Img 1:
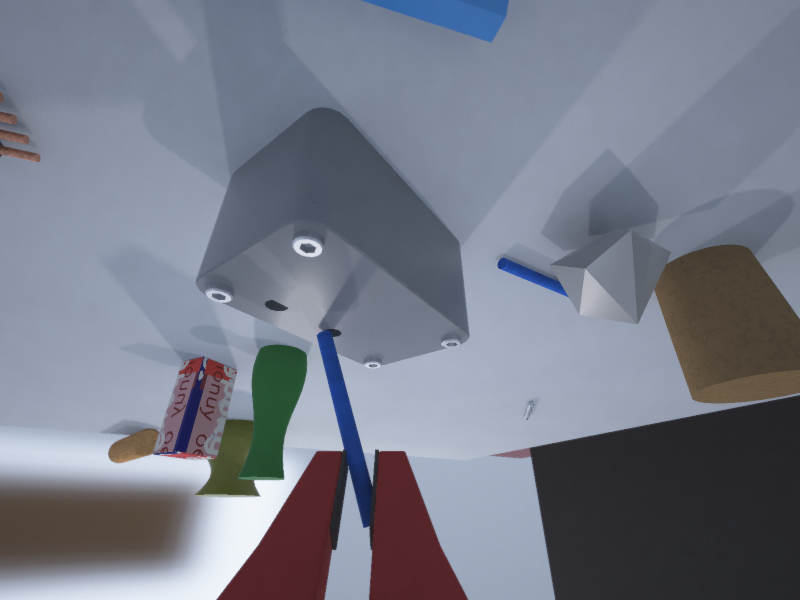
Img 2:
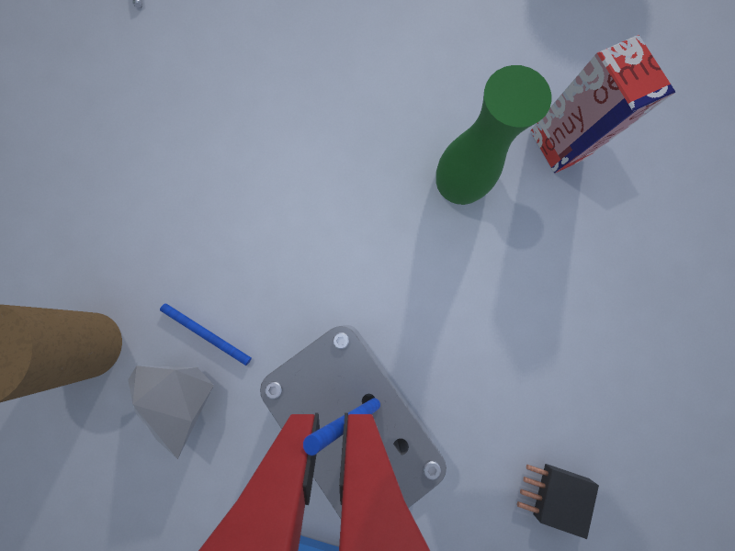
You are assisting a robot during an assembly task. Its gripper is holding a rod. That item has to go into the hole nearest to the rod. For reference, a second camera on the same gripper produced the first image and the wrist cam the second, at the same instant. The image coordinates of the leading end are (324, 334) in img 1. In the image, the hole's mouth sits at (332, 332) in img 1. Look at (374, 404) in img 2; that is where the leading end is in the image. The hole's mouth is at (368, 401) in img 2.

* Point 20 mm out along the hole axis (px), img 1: (324, 406)
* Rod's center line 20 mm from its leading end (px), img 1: (342, 405)
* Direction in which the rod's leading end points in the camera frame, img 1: [-0.32, -0.84, 0.45]
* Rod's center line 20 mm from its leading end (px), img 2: (354, 417)
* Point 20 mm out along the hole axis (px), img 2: (369, 417)
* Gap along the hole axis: 0.8 mm
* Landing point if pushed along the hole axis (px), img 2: (374, 403)
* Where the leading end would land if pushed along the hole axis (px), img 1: (324, 331)
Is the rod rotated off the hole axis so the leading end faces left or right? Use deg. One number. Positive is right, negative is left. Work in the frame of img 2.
18
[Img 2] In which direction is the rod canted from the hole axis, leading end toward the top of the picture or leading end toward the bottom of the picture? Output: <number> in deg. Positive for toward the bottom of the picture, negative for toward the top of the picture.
2
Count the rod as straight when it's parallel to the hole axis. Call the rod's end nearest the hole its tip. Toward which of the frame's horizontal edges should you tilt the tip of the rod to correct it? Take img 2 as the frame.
Toward the top edge
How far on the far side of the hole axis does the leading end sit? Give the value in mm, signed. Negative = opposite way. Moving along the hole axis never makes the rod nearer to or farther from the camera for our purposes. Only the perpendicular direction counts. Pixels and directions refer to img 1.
-0.4
